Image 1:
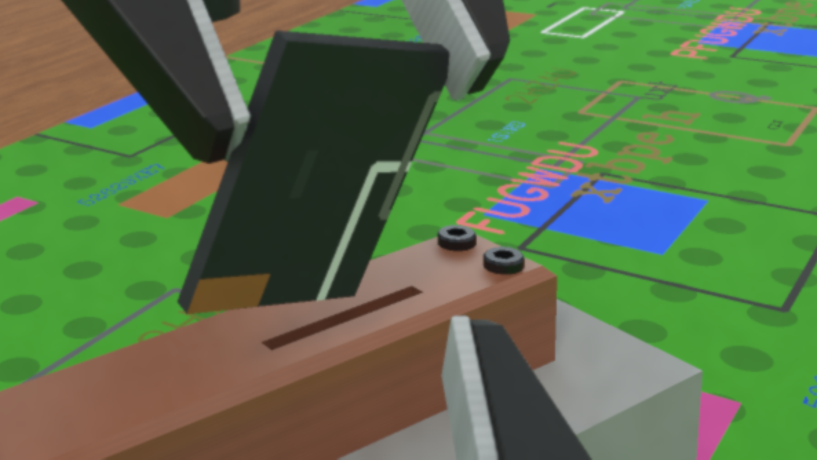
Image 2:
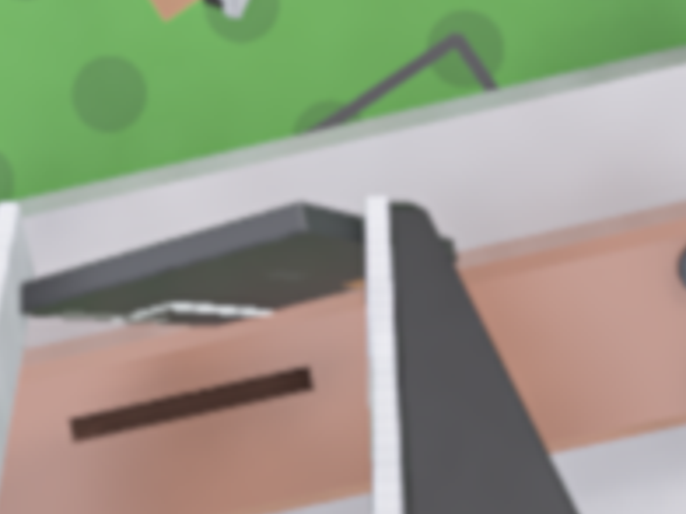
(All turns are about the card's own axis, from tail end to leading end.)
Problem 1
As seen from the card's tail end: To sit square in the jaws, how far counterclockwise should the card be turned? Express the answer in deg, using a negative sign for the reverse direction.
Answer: -11
